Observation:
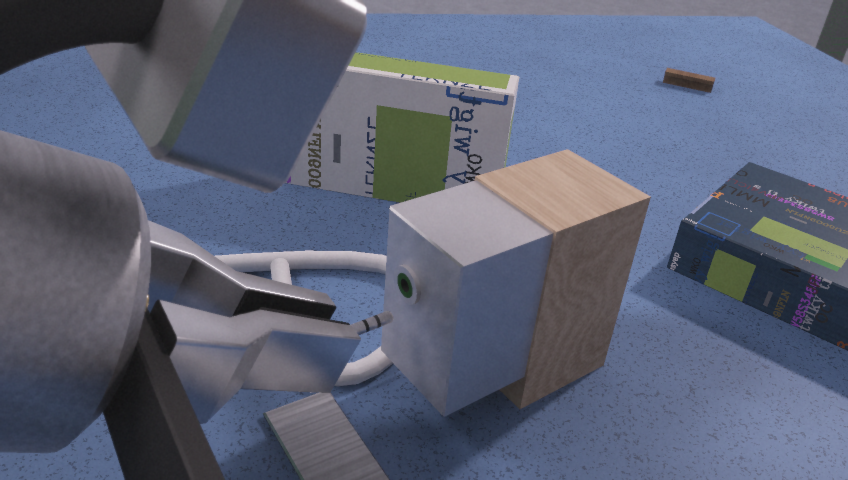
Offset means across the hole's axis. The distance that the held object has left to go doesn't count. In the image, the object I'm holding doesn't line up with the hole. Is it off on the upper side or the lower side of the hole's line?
lower
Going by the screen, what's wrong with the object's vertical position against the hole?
It's low
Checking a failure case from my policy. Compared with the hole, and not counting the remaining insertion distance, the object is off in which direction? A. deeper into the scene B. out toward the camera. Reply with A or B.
A
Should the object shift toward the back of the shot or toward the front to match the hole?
Toward the front
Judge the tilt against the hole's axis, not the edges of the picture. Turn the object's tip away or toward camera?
away
